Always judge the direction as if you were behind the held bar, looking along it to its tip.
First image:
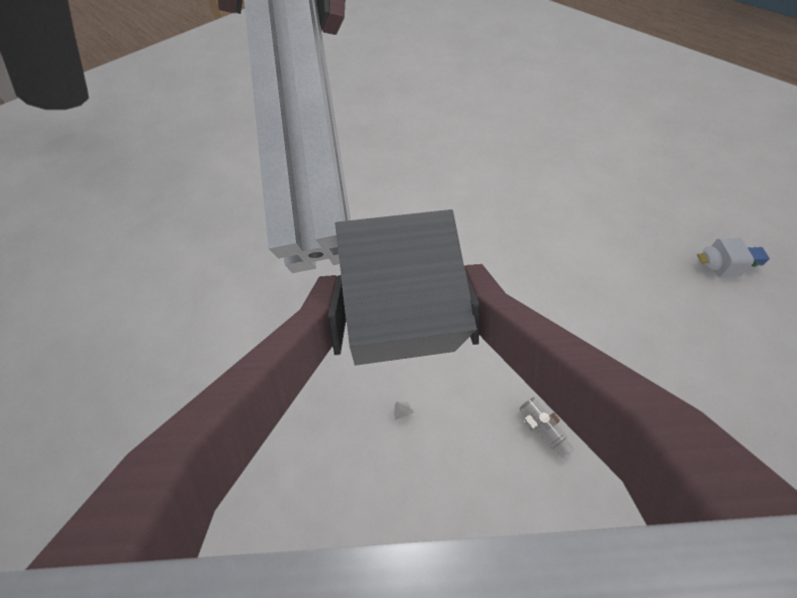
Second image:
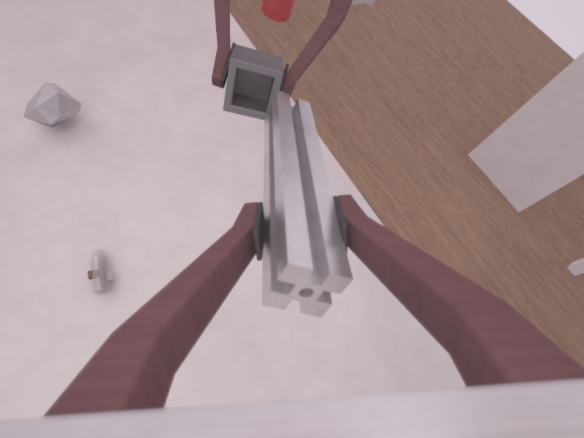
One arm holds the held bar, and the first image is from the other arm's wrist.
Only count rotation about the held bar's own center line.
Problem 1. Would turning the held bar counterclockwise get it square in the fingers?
yes
